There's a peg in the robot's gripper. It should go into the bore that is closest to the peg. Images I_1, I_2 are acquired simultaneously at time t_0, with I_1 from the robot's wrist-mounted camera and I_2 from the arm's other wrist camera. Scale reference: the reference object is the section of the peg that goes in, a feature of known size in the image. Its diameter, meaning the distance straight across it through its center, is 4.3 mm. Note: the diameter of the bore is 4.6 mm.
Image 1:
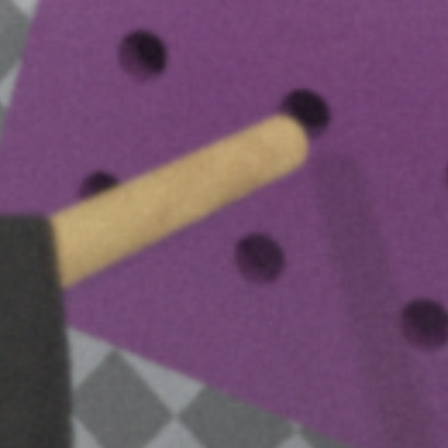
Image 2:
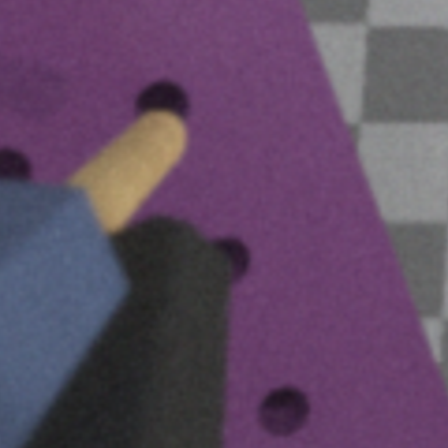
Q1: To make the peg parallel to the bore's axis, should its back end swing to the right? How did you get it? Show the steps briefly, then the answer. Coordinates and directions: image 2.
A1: Tip at (157, 139)
30 mm back along its center line: (80, 217)
If it were straight, that would be at (179, 337)
The difference has a component of 85.6 px to the left
At about 17.62 px/mm, that's 85.6 / 17.62 = 4.9 mm
Its back end leans asin(4.9 / 30) = 9° that way, so its tip points to the right
So: yes

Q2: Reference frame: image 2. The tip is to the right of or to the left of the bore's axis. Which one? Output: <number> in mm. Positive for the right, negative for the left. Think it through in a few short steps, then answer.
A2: Tip at (157, 139), bore at (161, 107)
Gap along the axis ≈ 6.2 mm
Pushed straight in, it lands at (154, 110)
Its miss has a component of 7.6 px to the left
Scale that way ≈ 12.48 px/mm
Offset = 7.6 / 12.48 = 0.6 mm
So: -0.6

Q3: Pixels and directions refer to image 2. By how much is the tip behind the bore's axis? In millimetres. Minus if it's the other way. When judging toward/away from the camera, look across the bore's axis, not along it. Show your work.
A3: Image 2: tip at (157, 139), bore at (161, 107)
Image 1: tip at (283, 143), bore at (303, 115)
Let g be the gap along the axis, d the offset away from image 2's camera, and s the offset to the right in image 2
s ≈ -0.6 mm
In image 2 it looks 2.4 mm out along the axis: 0.36 g + 0.93 d + 0.01 s = 2.4
In image 1 it looks 2.7 mm out along the axis: 0.35 g - 0.15 d - 0.92 s = 2.7
Solving: g = 6.2 mm, d = 0.2 mm
So: 0.2

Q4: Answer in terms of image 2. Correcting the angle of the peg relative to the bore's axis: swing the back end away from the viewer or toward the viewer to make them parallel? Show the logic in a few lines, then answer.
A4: Tip at (157, 139)
30 mm back along its center line: (80, 217)
If it were straight, that would be at (179, 337)
The difference has a component of 125.8 px toward the viewer
At about 16.07 px/mm, that's 125.8 / 16.07 = 7.8 mm
Its back end leans asin(7.8 / 30) = 15° that way, so its tip points away from the viewer
So: away
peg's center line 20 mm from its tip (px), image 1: (124, 219)
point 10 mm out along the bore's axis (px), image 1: (273, 150)
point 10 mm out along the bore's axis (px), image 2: (167, 155)
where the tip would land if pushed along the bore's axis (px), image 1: (301, 122)
